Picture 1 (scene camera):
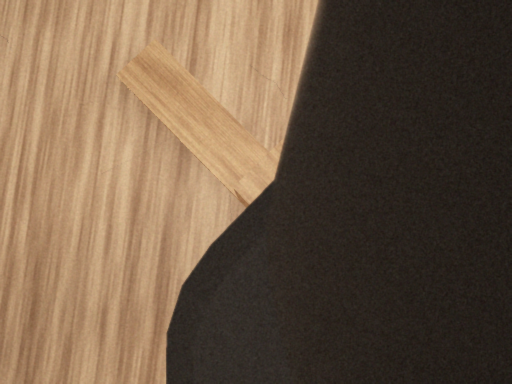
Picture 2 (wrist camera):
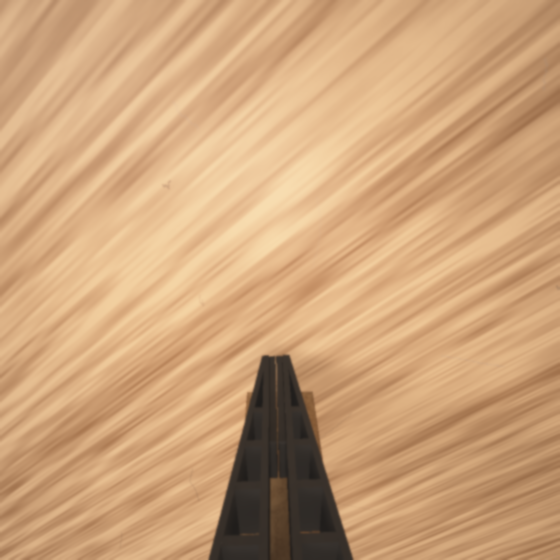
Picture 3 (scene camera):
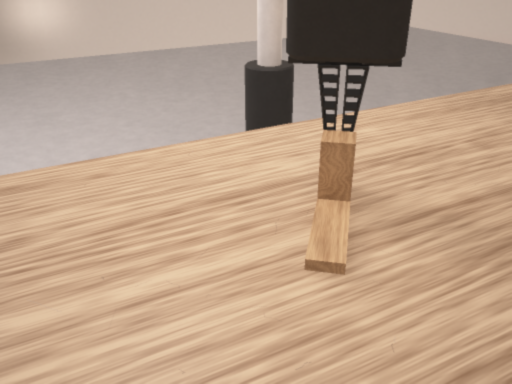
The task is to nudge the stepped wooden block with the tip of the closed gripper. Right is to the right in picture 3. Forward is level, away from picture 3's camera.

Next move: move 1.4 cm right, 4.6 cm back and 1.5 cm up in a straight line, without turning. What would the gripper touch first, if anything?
The stepped wooden block
